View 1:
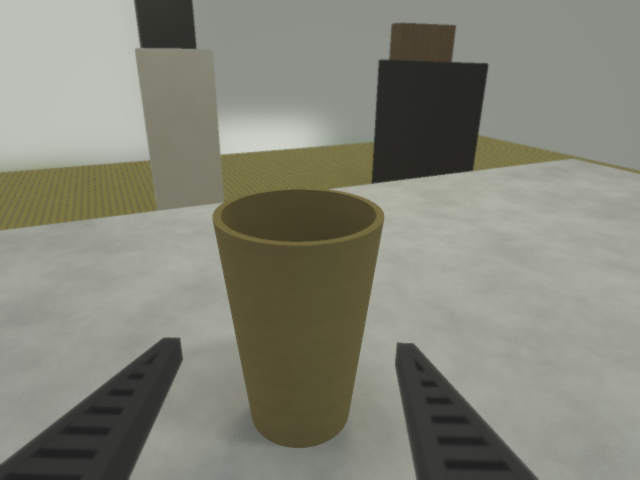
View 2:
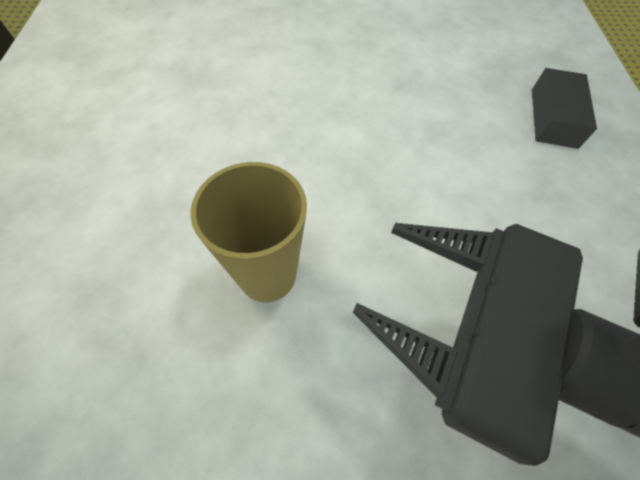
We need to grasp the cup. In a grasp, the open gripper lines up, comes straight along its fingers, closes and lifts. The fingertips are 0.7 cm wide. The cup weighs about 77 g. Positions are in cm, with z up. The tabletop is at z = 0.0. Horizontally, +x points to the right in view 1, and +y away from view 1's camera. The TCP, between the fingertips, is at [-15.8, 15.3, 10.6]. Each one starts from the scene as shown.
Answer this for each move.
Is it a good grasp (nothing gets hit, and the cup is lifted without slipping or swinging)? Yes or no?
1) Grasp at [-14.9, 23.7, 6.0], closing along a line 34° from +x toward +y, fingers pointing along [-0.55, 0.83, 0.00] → No
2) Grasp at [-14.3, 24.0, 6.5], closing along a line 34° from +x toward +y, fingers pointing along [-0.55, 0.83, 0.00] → No
